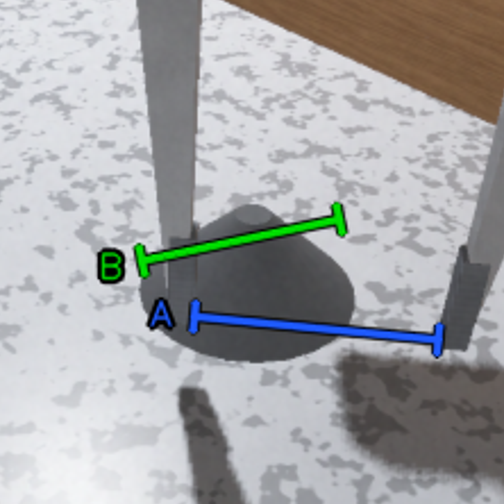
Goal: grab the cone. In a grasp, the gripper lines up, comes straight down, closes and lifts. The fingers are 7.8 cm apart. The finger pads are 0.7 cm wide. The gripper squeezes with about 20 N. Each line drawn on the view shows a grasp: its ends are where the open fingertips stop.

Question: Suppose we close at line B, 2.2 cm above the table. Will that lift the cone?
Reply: No.
